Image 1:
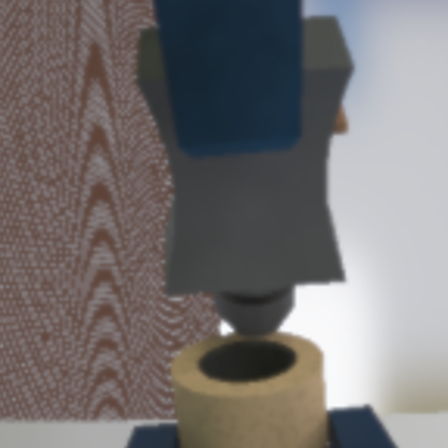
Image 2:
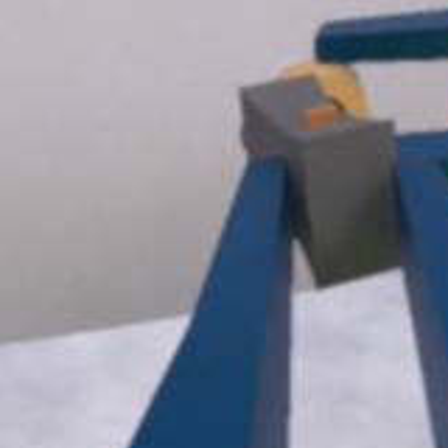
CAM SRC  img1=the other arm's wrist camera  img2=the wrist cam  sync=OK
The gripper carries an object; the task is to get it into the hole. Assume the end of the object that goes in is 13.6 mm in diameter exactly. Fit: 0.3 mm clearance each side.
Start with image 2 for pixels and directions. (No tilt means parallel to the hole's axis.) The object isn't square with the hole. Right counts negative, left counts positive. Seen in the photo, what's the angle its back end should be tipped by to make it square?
21°

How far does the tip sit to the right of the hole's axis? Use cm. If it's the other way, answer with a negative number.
-1.15

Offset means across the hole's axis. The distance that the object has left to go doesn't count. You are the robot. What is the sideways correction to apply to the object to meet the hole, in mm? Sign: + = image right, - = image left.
+11.5 mm

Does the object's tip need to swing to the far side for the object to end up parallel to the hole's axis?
No

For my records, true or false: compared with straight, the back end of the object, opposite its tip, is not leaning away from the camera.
True
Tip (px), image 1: (255, 315)
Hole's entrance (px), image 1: (247, 360)
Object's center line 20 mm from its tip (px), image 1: (250, 218)
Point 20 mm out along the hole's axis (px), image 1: (236, 236)
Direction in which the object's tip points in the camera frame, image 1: [0.05, 0.71, 0.70]
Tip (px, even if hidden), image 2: (265, 127)
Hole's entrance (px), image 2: (316, 127)
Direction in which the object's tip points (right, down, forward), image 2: [-0.36, -0.21, 0.91]
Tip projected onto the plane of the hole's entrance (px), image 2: (265, 122)
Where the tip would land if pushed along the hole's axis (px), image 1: (256, 330)

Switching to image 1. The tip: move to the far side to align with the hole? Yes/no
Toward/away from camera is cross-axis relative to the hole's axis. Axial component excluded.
No

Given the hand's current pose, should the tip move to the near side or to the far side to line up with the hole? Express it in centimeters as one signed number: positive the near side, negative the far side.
1.13
